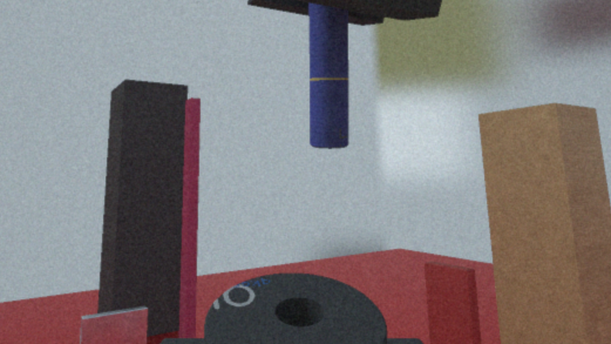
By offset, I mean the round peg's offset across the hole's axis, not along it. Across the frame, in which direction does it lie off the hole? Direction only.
right

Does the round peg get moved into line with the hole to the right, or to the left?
left

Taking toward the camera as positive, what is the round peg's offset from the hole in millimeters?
-1 mm

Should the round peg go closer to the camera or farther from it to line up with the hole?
Closer

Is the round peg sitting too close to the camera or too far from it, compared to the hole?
Too far

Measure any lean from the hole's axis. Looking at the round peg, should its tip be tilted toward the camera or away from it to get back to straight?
away

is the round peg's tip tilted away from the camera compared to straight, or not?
no

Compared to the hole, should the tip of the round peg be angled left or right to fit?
Left.

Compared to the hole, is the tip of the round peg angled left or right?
Right.

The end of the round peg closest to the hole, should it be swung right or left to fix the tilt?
It should be swung left.
